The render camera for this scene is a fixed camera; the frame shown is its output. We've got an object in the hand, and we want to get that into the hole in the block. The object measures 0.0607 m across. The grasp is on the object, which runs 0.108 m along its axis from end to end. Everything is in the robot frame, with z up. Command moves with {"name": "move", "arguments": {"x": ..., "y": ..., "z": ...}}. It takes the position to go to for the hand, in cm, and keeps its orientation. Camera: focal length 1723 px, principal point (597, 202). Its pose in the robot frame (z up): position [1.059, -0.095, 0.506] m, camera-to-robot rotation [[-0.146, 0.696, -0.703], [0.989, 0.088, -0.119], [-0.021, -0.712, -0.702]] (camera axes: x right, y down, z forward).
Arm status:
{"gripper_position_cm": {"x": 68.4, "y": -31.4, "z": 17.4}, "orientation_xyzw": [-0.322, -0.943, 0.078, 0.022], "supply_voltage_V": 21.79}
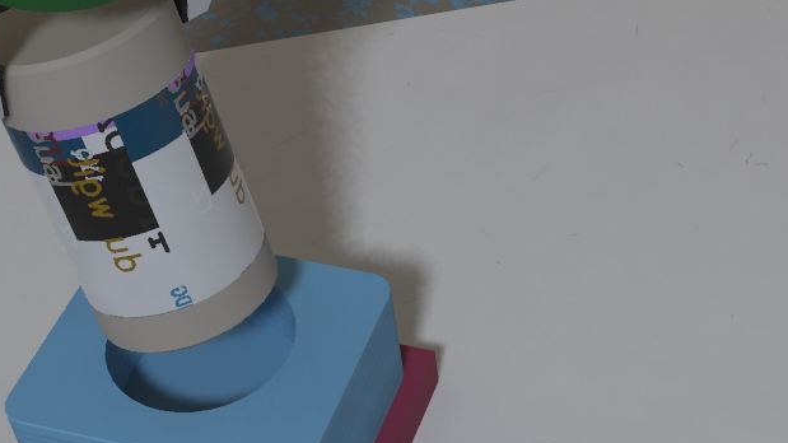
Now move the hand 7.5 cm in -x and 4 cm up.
{"name": "move", "arguments": {"x": 60.9, "y": -31.4, "z": 21.4}}
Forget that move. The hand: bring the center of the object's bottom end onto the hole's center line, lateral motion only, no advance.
{"name": "move", "arguments": {"x": 68.4, "y": -31.4, "z": 17.4}}
